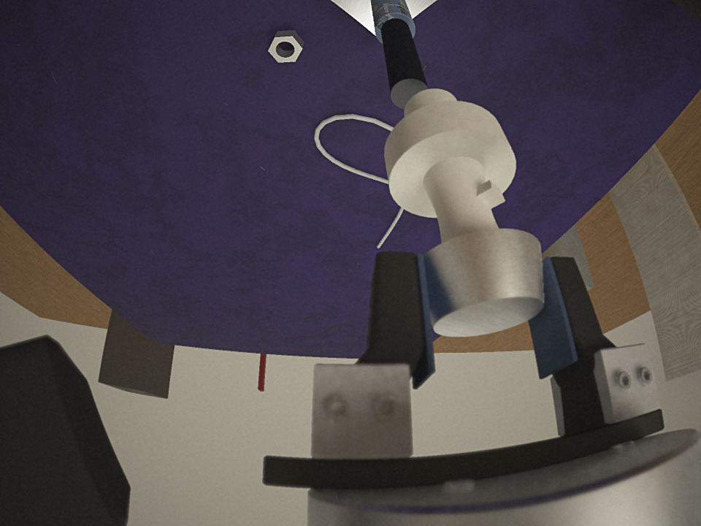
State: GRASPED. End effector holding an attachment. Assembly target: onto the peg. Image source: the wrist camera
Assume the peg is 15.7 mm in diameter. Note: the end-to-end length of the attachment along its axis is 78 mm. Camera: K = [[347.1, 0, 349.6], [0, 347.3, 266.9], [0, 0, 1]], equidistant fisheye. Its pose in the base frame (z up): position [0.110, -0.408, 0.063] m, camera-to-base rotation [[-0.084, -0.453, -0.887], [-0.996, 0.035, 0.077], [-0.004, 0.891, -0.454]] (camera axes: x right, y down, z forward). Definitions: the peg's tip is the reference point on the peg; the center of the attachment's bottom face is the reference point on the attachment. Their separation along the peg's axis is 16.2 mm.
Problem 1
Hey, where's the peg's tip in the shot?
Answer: (410, 94)
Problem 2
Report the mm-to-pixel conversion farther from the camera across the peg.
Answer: 2.0
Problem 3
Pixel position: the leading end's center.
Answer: (431, 111)
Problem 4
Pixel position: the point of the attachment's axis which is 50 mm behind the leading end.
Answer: (466, 222)
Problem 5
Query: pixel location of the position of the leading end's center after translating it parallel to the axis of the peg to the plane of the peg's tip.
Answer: (425, 87)
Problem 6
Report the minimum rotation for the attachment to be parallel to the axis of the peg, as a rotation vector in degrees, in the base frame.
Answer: [-3, 0, 0]
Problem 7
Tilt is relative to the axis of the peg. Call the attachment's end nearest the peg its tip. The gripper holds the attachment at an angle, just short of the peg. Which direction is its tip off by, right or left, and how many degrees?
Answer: Left, 3 degrees
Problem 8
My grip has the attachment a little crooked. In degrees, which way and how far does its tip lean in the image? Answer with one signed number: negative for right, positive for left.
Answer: 3°
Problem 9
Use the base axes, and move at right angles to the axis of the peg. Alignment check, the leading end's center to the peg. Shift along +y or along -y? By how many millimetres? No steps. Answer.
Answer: +y, 5.9 mm
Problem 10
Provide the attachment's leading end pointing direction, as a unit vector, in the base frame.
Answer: [-0.01, 0.06, -1.00]
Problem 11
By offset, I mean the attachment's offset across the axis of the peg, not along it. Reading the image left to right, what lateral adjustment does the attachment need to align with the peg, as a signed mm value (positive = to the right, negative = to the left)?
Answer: -6.7 mm
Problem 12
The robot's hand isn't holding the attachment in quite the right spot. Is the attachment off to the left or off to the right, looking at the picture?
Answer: It's off to the right.
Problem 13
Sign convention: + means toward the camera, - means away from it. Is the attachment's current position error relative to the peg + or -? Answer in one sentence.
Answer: The error is +.
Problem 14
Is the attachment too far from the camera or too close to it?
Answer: Too close to the camera, by 2.3 mm.
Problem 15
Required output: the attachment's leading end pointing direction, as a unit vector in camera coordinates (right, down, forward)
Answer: [-0.05, -0.88, 0.47]
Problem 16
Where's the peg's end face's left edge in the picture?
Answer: (391, 98)
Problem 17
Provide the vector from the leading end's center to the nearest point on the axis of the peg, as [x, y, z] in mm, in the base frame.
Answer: [-3.8, 5.9, 0.0]
